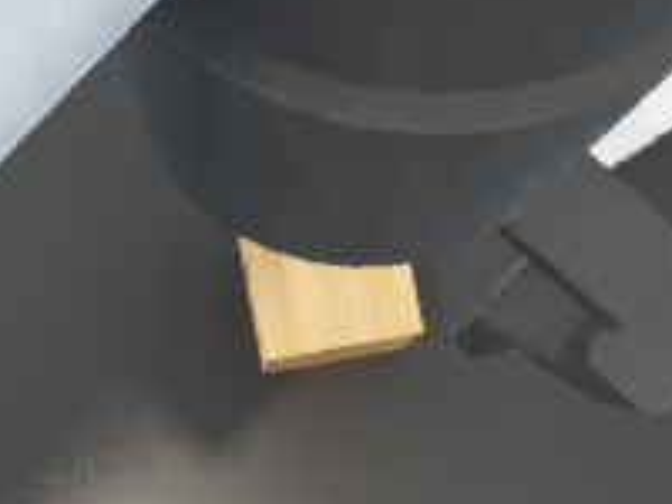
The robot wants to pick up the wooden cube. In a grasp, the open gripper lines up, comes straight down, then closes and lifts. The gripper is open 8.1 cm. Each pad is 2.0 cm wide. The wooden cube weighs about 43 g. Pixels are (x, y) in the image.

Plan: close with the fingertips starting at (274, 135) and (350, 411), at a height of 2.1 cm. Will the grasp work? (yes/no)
yes
